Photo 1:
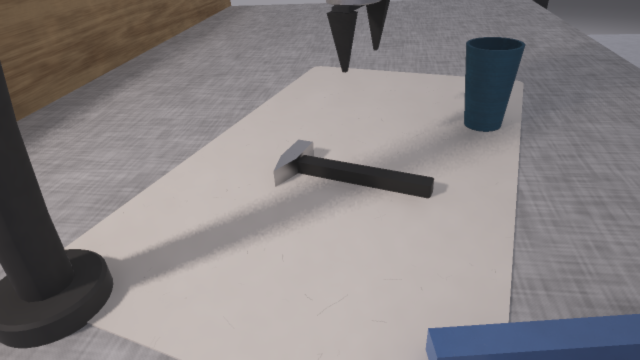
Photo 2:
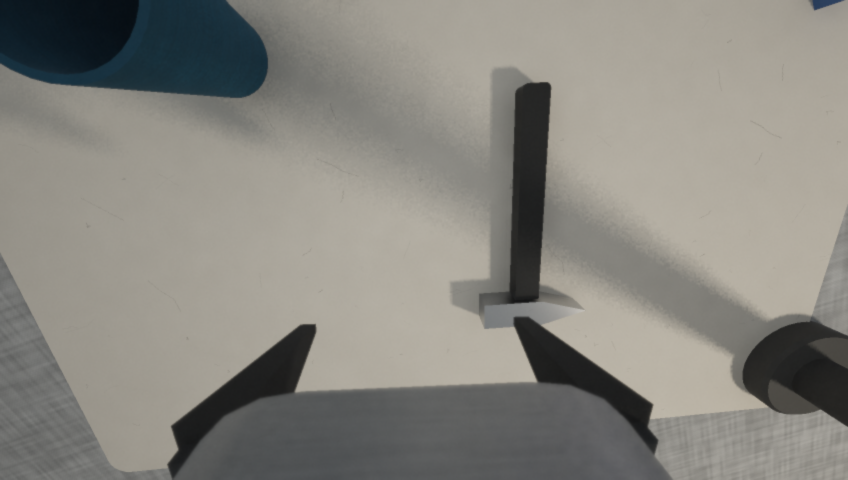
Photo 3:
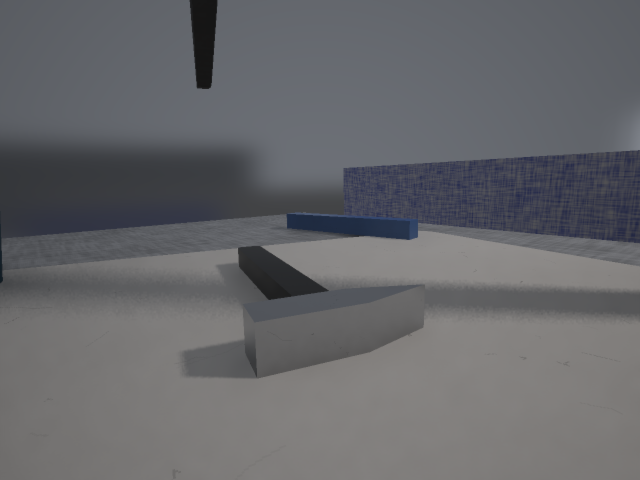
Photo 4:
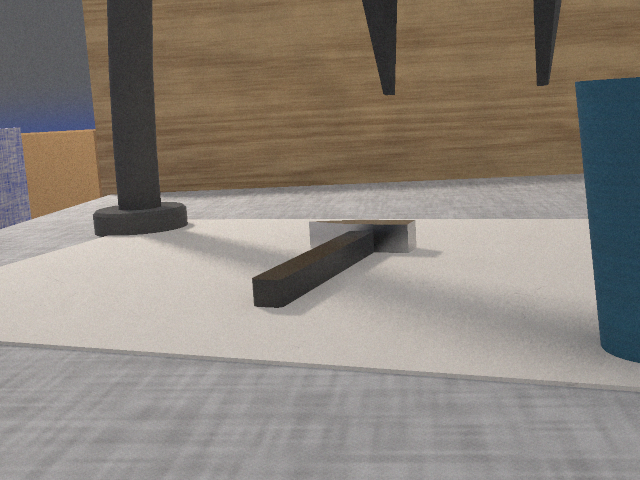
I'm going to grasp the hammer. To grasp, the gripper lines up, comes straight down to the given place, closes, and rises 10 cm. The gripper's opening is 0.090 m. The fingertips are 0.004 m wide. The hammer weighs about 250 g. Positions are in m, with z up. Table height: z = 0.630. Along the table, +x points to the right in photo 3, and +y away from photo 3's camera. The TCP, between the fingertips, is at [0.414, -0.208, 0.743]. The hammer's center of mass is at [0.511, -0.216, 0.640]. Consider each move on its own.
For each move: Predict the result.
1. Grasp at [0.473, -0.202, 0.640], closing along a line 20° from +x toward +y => It swings in the fingers, since they grip too far from its center of mass.
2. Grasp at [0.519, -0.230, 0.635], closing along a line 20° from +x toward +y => It slips out as the fingers close.
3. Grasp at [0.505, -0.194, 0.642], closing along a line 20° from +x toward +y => It's held firmly, and lifts cleanly.
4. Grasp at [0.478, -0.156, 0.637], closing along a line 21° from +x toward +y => It swings in the fingers, since they grip too far from its center of mass.
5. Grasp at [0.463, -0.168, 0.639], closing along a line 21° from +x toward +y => It swings in the fingers, since they grip too far from its center of mass.
